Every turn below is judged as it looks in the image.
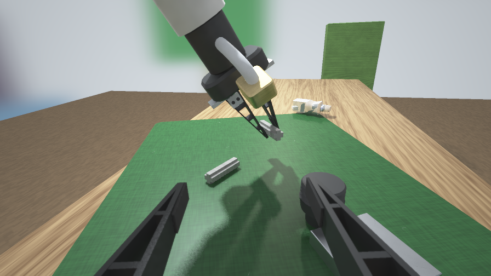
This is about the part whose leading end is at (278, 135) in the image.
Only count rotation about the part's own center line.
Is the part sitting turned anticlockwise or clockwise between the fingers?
clockwise
